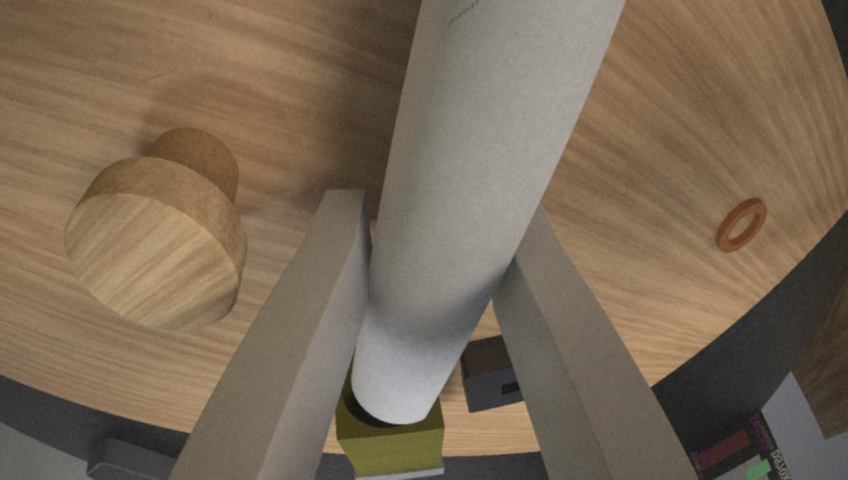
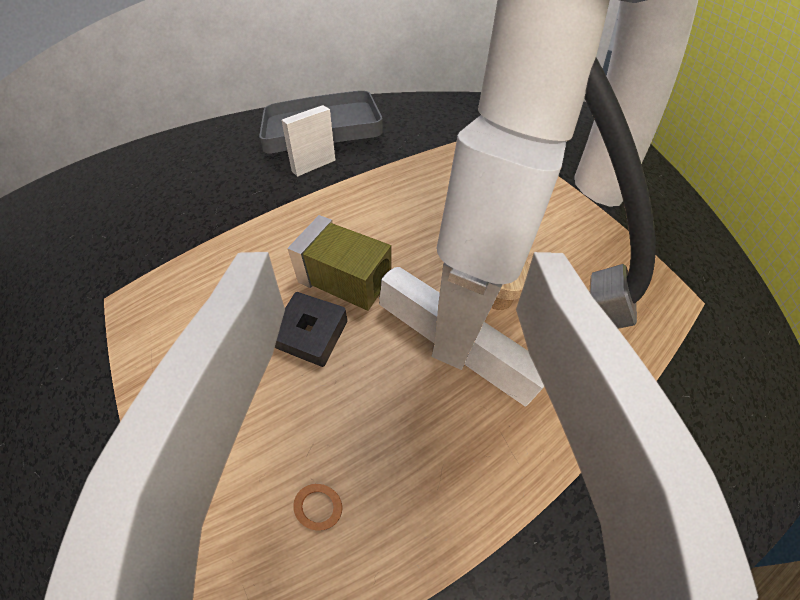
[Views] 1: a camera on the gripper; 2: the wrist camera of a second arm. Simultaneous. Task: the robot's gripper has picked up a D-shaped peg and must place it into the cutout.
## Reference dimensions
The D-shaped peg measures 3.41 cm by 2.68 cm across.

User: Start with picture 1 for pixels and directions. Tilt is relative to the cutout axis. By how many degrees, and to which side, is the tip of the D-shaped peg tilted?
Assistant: 12° to the left
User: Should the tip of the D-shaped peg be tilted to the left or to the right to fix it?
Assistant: The tip should be tilted to the right.
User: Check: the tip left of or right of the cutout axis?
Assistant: Right
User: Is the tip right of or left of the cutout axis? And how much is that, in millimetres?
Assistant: Right, 5 mm
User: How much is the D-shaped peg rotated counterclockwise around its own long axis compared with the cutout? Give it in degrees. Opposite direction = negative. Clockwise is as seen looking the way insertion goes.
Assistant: -8
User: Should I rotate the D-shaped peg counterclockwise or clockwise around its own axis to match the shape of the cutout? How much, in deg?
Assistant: Counterclockwise, 8 degrees
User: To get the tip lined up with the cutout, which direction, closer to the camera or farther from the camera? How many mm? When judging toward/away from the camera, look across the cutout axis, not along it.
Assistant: Farther, 3 mm
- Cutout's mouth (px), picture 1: [385, 387]
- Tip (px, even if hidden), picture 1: [397, 382]
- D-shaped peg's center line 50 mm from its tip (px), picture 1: [428, 297]
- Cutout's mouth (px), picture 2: [379, 278]
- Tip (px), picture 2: [387, 285]
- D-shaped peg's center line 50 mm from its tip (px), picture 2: [440, 320]
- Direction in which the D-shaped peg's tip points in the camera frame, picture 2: [-0.77, -0.52, 0.36]
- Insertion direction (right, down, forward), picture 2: [-0.89, -0.38, 0.26]
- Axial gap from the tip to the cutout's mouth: 10 mm
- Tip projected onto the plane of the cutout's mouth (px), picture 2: [376, 280]
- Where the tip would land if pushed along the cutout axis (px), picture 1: [399, 393]
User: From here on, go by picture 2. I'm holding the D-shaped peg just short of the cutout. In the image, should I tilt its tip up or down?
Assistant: Down
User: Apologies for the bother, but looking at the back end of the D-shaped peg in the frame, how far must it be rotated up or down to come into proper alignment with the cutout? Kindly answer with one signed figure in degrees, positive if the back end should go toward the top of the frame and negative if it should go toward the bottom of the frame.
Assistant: +10°
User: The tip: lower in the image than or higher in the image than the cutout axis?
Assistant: Lower
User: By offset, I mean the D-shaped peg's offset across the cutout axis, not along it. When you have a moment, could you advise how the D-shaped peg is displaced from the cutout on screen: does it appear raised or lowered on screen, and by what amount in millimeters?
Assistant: Lowered, 2 mm
